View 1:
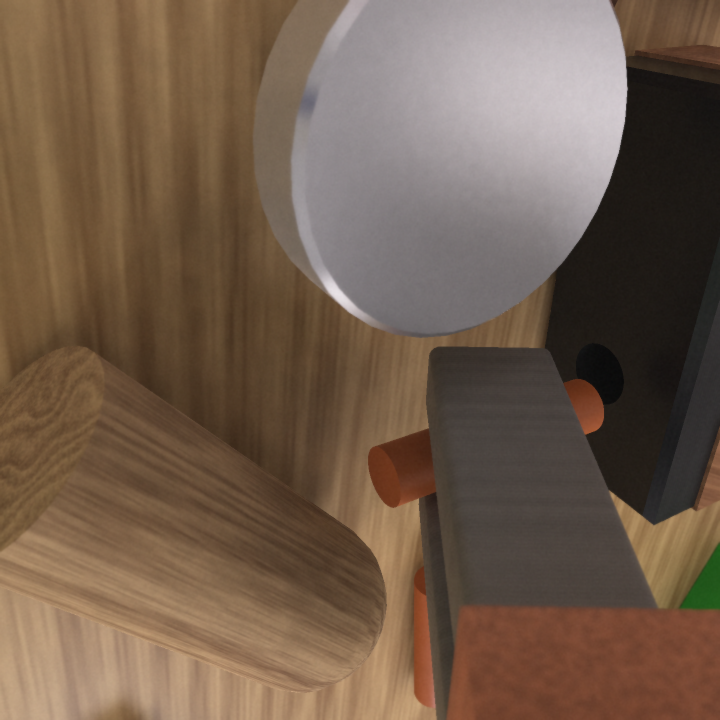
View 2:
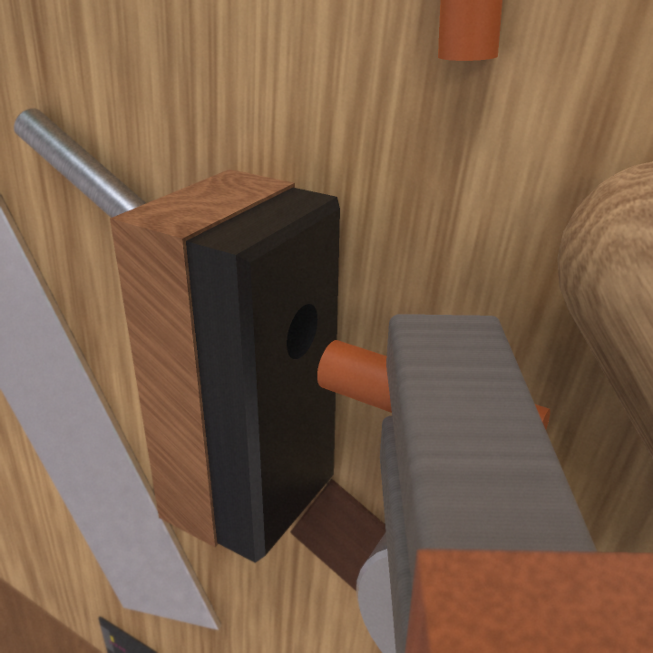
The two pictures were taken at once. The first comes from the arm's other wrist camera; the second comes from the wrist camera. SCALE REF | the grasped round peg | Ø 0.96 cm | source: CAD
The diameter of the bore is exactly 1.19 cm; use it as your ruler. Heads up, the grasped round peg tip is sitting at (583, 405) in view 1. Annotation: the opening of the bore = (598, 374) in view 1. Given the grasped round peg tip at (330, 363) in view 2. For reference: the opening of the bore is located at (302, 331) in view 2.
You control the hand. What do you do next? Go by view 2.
Move the grasped round peg 4.3 mm toward the top of the picture and 5.2 mm further from the camera. Then slide it straight in.
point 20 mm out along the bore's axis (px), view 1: (515, 402)
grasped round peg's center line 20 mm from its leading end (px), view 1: (492, 438)
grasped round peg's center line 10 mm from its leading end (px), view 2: (376, 379)
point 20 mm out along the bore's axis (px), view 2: (390, 359)
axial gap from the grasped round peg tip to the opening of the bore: 10.6 mm
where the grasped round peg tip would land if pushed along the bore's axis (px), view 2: (284, 348)
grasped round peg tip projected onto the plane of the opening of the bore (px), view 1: (626, 389)
